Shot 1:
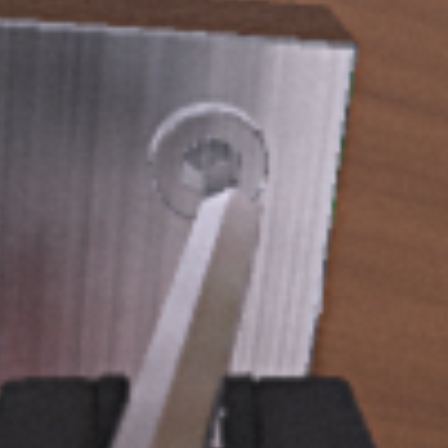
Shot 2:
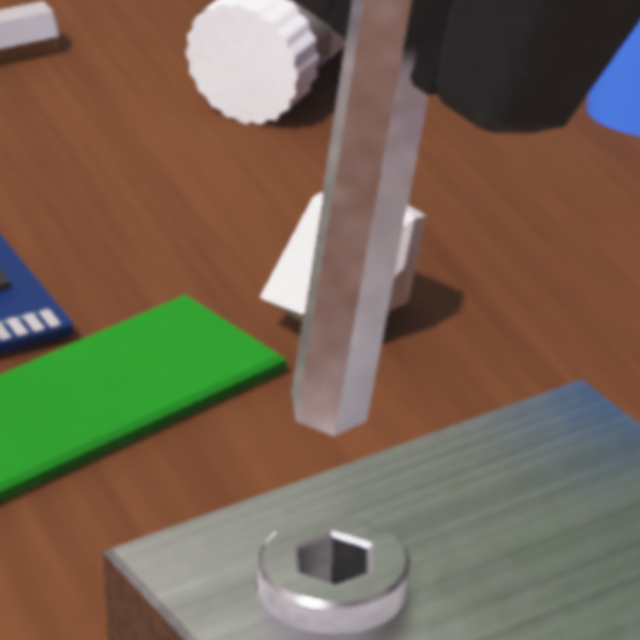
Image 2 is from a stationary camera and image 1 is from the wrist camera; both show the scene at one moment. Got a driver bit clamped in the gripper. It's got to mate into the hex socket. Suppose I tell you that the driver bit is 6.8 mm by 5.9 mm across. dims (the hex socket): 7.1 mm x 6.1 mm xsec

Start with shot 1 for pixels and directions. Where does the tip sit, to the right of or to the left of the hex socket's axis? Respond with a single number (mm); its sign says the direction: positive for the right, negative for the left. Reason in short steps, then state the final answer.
Tip at [231, 217], hex socket at [210, 168]
Gap along the axis ≈ 15.3 mm
Pushed straight in, it lands at [214, 164]
Its miss has a component of 5.3 px to the right
Scale that way ≈ 9.04 px/mm
Offset = 5.3 / 9.04 = 0.6 mm
Answer: 0.6
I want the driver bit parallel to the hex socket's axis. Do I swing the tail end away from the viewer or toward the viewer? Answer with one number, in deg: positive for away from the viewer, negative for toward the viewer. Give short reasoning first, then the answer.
Tip at [231, 217]
30 mm back along its center line: [192, 351]
If it were straight, that would be at [277, 364]
The difference has a component of 32.4 px toward the viewer
At about 10.92 px/mm, that's 32.4 / 10.92 = 3.0 mm
Its tail end leans asin(3.0 / 30) = 6° that way, so its tip points away from the viewer
Answer: 6
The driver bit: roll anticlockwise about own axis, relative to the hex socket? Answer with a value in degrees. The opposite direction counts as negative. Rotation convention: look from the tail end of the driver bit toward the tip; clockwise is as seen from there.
6
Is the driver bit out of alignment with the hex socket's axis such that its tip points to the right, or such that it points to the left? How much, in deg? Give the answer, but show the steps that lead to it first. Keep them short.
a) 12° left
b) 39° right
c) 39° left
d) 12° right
Tip at [231, 217]
30 mm back along its center line: [192, 351]
If it were straight, that would be at [277, 364]
The difference has a component of 77.5 px to the left
At about 12.63 px/mm, that's 77.5 / 12.63 = 6.1 mm
Its tail end leans asin(6.1 / 30) = 12° that way, so its tip points to the right
Answer: d
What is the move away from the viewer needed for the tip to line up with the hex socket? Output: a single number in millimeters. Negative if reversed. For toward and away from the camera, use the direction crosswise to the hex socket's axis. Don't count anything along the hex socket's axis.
0.3
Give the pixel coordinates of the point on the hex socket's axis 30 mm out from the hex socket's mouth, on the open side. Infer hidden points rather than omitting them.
[246, 286]
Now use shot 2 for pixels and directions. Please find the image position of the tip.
[328, 409]
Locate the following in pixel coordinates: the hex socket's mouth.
[333, 557]
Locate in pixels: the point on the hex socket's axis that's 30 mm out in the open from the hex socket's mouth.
[338, 255]
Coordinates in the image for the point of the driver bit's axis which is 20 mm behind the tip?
[359, 227]
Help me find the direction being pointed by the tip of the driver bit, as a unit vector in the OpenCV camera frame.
[-0.10, 0.64, 0.76]
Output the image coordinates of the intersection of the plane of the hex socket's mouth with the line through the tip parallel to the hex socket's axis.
[326, 557]
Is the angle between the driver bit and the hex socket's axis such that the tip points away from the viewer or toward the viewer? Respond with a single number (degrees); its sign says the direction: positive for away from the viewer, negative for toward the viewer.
11
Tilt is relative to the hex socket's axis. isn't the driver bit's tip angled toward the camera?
no
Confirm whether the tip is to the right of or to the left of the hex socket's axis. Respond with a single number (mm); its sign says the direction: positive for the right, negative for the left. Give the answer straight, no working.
-0.7
